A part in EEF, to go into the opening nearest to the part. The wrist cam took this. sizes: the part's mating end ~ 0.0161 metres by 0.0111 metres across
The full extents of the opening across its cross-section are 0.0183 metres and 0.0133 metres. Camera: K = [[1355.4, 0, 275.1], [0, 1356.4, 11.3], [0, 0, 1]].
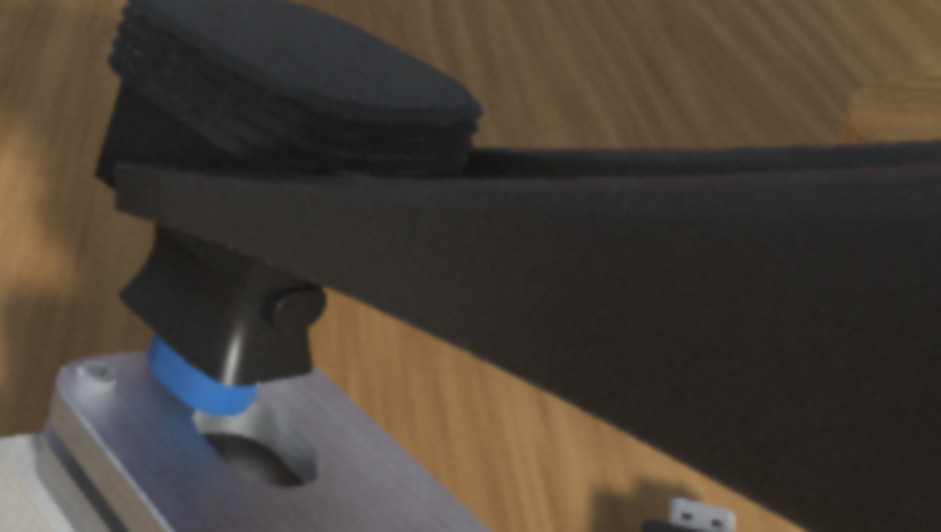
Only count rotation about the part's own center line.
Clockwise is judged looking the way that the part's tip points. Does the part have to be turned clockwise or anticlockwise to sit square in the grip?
clockwise
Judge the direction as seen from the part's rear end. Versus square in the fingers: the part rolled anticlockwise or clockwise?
anticlockwise
